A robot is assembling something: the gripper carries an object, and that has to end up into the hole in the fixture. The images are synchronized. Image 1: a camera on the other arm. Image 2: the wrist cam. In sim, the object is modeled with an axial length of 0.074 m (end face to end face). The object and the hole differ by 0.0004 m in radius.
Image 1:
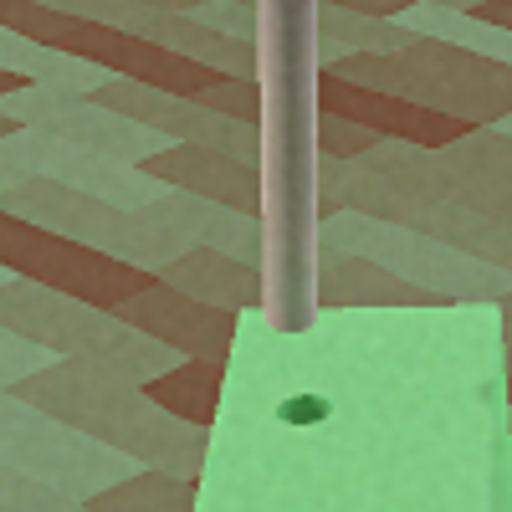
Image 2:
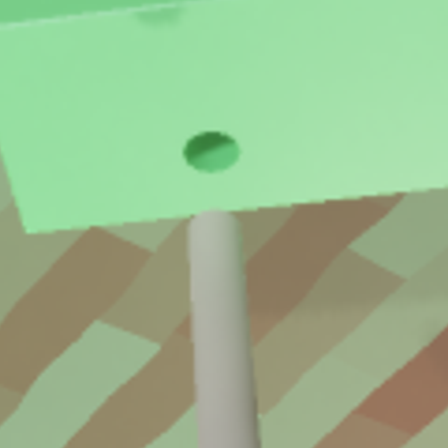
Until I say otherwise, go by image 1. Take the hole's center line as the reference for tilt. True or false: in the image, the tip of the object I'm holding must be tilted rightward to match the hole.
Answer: True
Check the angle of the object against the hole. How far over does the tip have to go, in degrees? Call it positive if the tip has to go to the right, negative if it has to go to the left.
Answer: +7°
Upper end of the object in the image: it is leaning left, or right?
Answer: right
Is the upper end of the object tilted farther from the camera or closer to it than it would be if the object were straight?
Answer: closer
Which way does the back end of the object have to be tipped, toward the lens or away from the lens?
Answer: Away from the lens
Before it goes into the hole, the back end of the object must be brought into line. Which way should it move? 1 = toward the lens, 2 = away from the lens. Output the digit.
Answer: 2
